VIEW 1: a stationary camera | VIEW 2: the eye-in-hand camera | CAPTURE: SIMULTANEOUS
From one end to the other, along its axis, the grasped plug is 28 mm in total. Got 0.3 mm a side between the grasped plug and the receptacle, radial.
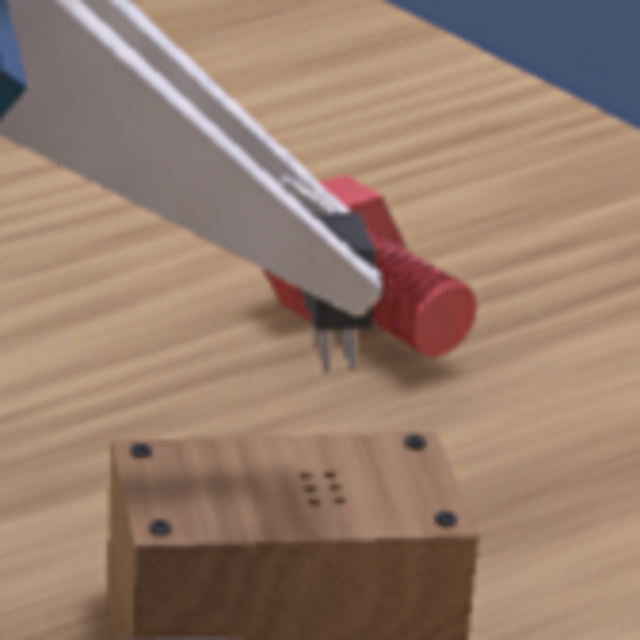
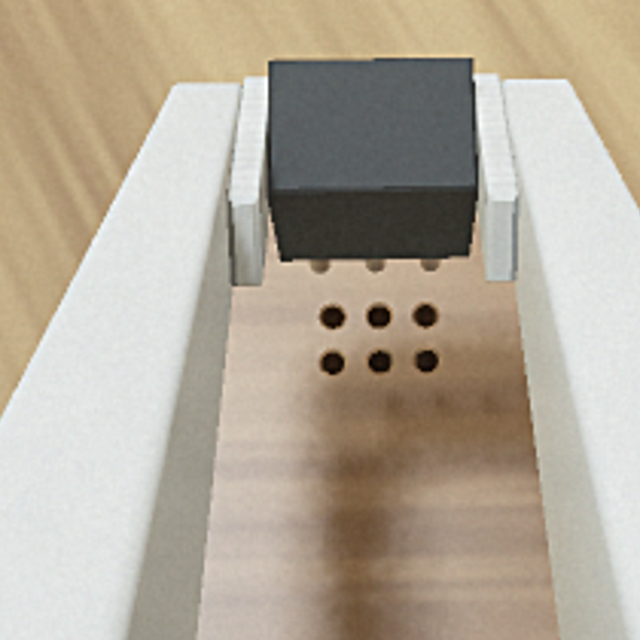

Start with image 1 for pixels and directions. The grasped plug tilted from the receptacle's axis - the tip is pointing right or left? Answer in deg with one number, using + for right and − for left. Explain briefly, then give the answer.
Tip at (335, 357)
20 mm back along its center line: (337, 267)
If it were straight, that would be at (342, 267)
The difference has a component of 4.4 px left
At about 5.22 px/mm, that's 4.4 / 5.22 = 0.8 mm
Its upper end leans asin(0.8 / 20) = 2° that way, so its tip points right
Answer: +2
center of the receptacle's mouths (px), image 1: (322, 487)
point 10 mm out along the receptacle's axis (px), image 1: (325, 444)
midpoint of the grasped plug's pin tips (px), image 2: (375, 235)
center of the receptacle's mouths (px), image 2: (379, 338)
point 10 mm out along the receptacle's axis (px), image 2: (379, 309)
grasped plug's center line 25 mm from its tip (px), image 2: (372, 136)
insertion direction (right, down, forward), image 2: [-0.03, 0.47, 0.88]
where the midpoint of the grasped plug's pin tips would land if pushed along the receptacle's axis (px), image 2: (376, 332)
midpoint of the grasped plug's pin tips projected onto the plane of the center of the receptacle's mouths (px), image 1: (325, 486)
